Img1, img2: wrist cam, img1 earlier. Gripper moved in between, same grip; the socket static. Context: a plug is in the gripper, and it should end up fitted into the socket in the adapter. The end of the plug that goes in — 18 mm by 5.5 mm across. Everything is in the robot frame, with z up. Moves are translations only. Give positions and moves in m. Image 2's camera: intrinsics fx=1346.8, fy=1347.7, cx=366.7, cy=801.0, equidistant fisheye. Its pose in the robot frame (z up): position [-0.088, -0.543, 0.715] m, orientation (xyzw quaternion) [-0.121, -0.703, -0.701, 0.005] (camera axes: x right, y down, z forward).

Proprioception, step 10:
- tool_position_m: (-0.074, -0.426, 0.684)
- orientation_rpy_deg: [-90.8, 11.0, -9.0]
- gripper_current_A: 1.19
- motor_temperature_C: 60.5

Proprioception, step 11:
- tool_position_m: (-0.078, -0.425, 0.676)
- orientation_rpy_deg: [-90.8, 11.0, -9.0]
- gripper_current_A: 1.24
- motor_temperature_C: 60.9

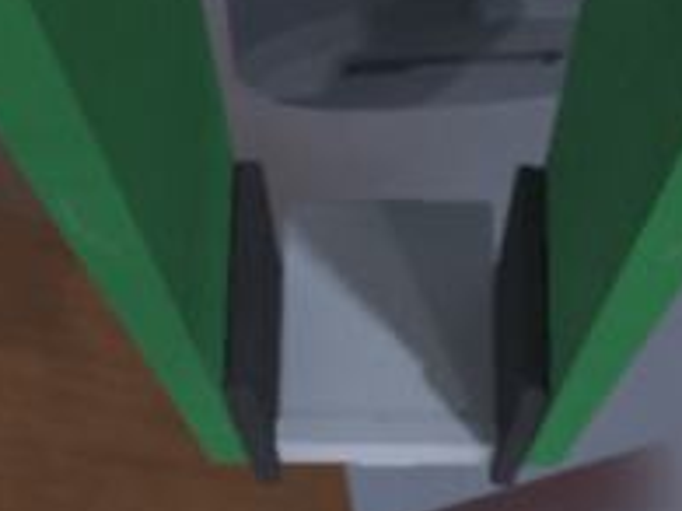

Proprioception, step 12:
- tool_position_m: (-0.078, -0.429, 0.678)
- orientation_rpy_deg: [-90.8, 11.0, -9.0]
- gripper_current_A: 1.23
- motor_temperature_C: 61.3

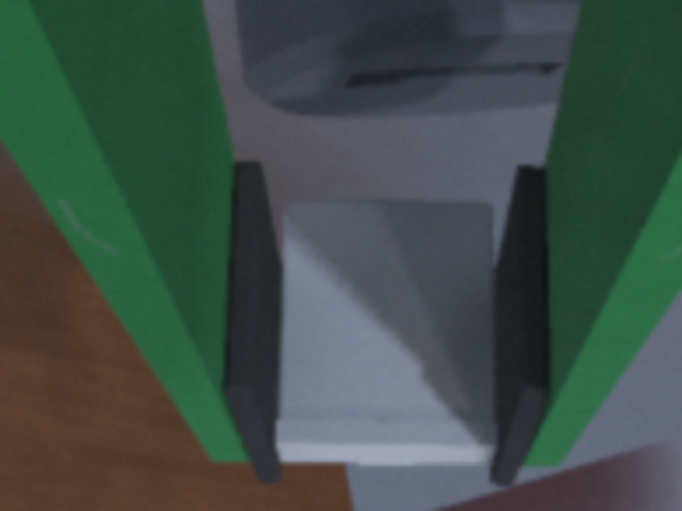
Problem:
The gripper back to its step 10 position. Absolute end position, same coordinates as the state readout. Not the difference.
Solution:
(-0.074, -0.426, 0.684)
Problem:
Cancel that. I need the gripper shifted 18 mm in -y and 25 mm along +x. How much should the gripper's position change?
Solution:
(0.025, -0.018, 0.000)
